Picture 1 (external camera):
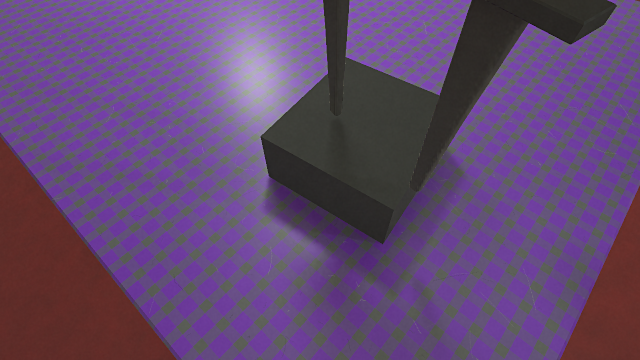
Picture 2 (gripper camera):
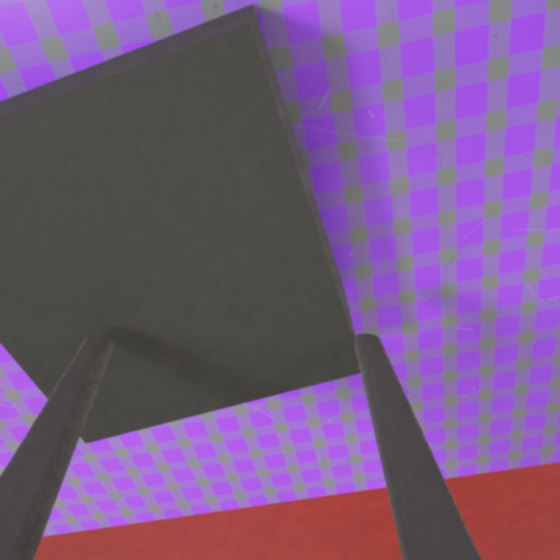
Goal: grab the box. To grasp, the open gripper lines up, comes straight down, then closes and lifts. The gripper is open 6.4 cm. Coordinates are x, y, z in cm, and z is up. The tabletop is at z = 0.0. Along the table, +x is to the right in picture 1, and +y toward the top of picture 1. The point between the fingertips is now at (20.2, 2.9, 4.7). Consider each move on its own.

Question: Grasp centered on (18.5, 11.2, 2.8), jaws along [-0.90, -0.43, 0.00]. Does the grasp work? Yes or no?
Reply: No

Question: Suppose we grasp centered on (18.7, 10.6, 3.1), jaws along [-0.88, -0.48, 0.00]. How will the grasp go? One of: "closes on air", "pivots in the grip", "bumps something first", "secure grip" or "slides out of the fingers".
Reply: slides out of the fingers

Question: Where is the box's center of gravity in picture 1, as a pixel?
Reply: (362, 142)

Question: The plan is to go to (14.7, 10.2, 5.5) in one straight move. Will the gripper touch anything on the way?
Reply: No.
